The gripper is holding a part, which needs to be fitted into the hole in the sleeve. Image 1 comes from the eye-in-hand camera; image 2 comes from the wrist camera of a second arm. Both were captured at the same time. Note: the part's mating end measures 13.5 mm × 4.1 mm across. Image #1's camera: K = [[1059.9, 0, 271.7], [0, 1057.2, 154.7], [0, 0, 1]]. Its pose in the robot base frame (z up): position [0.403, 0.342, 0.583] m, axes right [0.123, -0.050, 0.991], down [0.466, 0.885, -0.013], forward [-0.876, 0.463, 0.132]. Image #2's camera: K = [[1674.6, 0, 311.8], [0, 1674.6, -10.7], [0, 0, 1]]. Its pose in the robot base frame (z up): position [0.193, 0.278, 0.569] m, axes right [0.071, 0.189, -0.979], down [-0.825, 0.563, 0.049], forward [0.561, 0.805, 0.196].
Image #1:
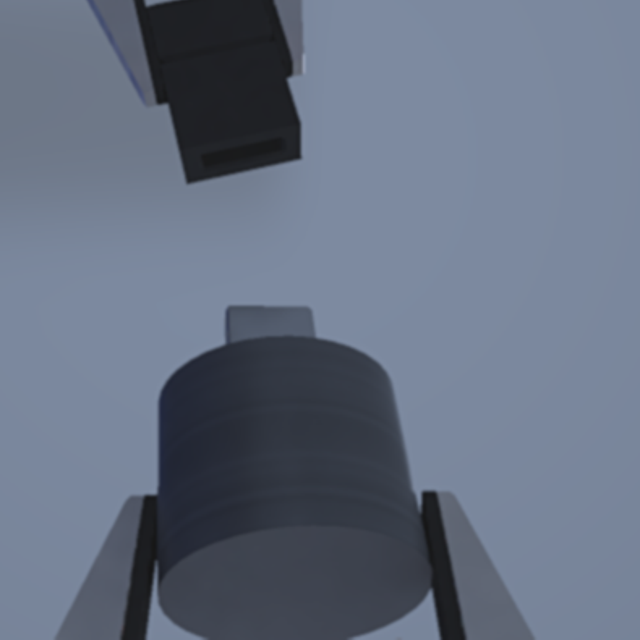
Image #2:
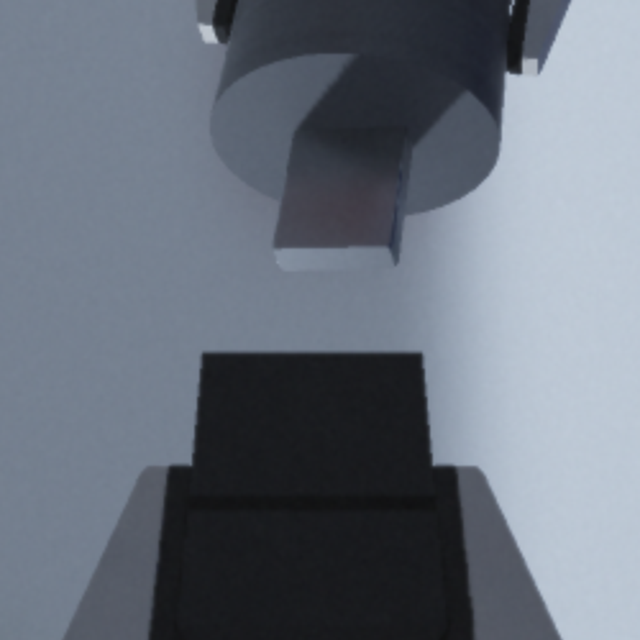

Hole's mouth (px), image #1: (242, 154)
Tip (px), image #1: (267, 314)
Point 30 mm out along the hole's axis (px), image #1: (286, 316)
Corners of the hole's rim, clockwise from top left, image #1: (201, 156), (282, 138), (283, 153), (203, 170)
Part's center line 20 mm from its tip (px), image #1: (278, 421)
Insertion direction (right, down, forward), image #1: [-0.24, -0.81, 0.53]
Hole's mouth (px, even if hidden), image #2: (312, 398)
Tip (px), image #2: (334, 259)
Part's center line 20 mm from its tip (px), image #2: (356, 119)
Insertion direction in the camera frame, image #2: [0.00, 0.46, -0.89]
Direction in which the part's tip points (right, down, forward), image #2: [-0.14, 0.70, -0.70]
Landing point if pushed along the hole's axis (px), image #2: (337, 433)
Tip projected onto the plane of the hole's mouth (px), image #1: (230, 171)
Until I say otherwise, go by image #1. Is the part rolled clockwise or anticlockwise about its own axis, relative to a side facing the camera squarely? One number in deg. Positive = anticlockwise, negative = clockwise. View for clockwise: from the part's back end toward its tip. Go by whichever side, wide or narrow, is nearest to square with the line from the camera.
-10.4
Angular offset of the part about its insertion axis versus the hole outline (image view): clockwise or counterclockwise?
clockwise
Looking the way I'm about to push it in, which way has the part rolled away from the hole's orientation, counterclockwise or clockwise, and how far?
Clockwise, 11.0°.
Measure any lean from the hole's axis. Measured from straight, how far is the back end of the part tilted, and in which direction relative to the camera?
18.2°, toward the camera
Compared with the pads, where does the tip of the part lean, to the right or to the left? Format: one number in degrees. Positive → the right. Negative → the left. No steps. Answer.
-4.5
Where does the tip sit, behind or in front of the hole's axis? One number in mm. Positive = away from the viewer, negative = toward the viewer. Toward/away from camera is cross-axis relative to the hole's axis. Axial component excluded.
4
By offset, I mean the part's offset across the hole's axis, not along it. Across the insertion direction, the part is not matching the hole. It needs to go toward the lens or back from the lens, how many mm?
Toward the lens, 4 mm.
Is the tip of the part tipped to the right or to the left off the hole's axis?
Right
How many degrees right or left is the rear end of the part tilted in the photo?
6.4° left.
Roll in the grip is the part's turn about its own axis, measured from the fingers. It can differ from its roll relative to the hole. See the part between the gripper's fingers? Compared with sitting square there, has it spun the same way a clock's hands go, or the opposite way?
It has spun the same way as a clock's hands, by 7.7°.
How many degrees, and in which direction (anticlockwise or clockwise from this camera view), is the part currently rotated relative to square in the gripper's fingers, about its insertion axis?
7.7°, clockwise
